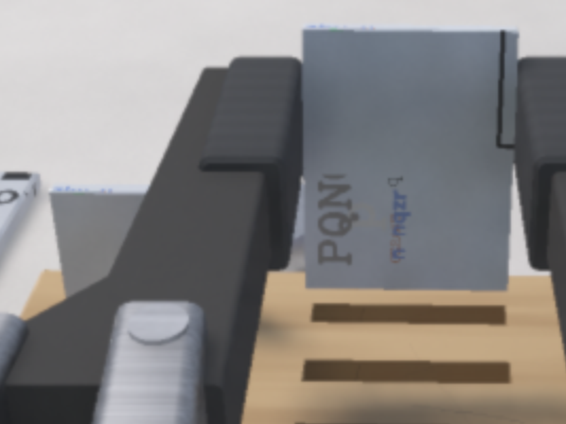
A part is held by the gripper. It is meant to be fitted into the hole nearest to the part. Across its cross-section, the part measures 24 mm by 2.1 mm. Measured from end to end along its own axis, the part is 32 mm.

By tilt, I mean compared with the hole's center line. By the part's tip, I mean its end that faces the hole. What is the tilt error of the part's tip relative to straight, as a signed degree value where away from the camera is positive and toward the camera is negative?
-9°

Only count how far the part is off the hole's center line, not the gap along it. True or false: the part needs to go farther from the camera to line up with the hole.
True
